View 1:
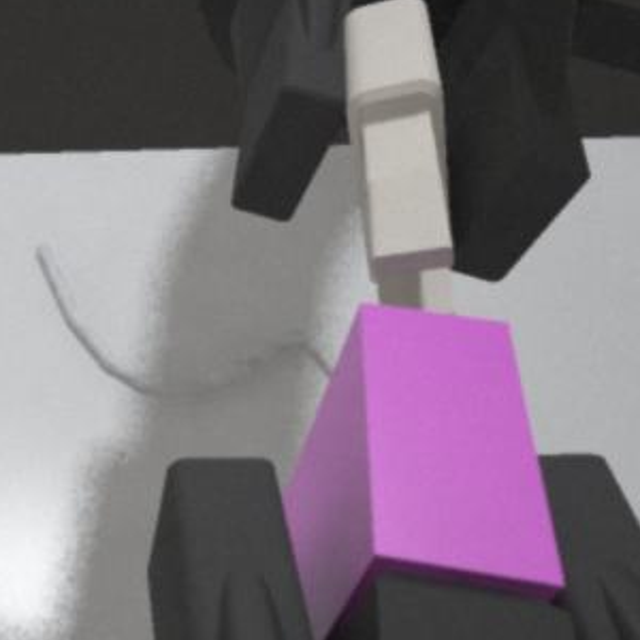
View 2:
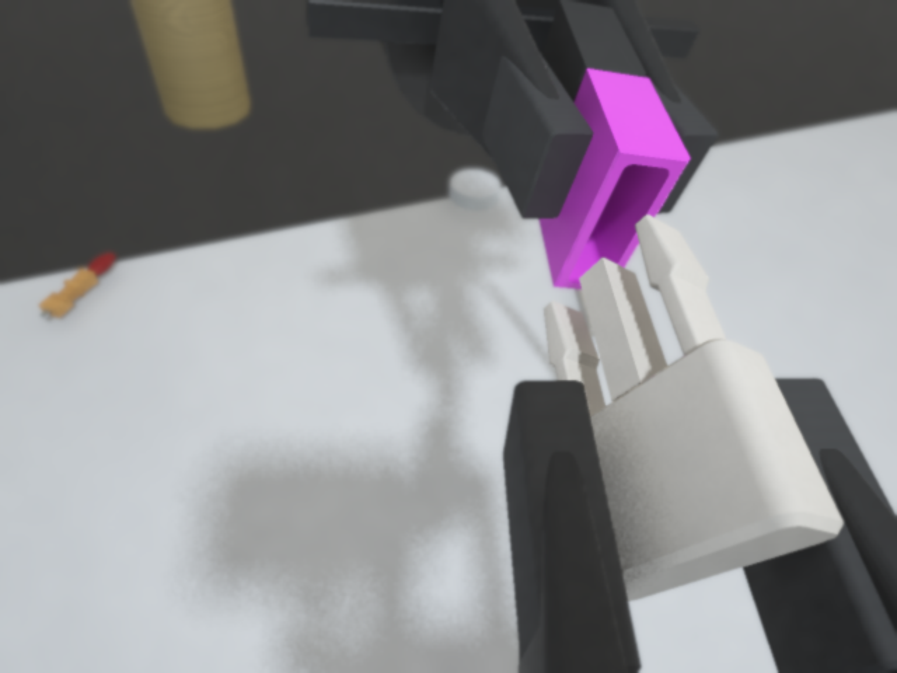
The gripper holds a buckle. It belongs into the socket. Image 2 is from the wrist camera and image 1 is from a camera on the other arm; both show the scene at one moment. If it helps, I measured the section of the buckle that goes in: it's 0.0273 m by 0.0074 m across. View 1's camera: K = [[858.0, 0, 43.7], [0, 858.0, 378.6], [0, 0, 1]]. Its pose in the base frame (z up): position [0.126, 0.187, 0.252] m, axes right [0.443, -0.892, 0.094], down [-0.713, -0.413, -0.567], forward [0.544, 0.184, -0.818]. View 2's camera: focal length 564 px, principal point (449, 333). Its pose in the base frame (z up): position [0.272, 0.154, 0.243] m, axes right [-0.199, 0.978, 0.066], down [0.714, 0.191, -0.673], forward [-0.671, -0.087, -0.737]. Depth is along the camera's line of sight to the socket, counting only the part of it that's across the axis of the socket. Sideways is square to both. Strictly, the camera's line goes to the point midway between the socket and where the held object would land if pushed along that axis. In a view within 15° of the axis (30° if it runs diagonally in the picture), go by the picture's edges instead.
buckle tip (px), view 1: (419, 337)
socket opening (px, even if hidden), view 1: (377, 422)
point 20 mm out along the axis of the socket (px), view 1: (368, 287)
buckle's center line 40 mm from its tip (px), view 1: (394, 129)
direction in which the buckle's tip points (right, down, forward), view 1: [-0.19, 0.75, -0.64]
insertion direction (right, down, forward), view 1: [-0.19, 0.75, -0.64]
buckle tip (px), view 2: (606, 273)
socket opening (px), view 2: (614, 231)
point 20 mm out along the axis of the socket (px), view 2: (643, 317)
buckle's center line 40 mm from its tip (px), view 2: (679, 513)
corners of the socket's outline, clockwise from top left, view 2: (626, 163), (672, 169), (605, 286), (566, 282)
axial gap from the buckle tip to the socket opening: 0.012 m
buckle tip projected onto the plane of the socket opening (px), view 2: (591, 224)
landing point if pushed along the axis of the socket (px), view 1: (429, 424)
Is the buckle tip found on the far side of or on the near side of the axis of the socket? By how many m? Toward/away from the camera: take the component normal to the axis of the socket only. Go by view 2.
near side, 0.003 m
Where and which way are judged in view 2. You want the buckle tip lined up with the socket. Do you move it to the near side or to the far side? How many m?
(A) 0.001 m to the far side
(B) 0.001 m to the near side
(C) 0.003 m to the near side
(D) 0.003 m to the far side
D
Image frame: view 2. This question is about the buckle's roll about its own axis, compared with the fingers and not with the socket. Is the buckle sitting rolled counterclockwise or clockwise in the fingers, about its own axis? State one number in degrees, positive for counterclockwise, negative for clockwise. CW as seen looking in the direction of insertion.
-31.0
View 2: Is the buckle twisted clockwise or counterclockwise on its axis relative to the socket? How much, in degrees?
clockwise, 21.3°
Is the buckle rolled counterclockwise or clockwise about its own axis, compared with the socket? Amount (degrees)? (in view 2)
clockwise, 21.3°
